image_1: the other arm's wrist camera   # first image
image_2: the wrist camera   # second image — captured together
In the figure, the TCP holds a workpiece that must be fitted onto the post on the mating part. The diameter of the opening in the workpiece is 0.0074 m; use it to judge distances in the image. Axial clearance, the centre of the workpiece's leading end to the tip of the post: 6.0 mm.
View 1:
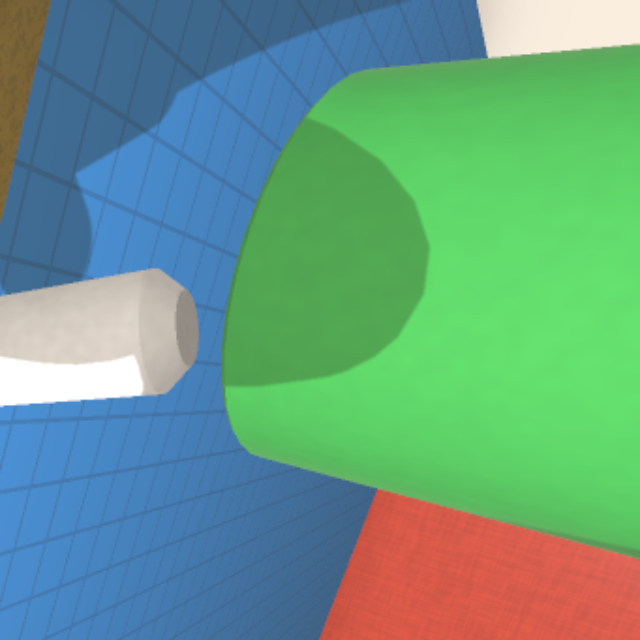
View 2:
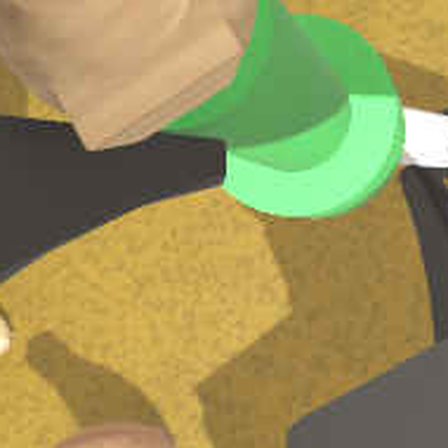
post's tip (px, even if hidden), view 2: [356, 129]
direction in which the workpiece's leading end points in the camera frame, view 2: [0.29, 0.02, 0.96]
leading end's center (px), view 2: [318, 132]
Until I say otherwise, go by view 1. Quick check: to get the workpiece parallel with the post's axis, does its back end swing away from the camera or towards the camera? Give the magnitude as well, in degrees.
13° away
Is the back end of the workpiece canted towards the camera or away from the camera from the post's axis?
towards
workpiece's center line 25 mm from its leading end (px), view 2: [277, 103]
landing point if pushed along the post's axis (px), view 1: [188, 297]
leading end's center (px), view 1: [317, 278]
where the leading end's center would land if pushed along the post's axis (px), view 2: [342, 135]
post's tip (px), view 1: [187, 328]
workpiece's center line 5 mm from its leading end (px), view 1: [438, 289]
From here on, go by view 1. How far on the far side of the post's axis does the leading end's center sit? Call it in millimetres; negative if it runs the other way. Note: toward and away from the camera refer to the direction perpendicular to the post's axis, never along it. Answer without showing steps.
1
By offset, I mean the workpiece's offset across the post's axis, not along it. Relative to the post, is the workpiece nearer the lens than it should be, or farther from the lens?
Farther
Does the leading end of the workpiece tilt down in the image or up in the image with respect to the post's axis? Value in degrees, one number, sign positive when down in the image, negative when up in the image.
-16
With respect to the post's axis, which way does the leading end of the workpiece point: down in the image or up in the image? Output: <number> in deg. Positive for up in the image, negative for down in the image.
16
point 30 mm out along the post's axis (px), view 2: [207, 109]
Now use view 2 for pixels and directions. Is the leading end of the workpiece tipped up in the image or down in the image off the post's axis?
down
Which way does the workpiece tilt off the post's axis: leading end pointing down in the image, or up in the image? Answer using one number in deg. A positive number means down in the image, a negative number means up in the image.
5
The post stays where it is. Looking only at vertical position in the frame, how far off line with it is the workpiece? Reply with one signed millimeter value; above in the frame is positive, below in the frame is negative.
-1 mm
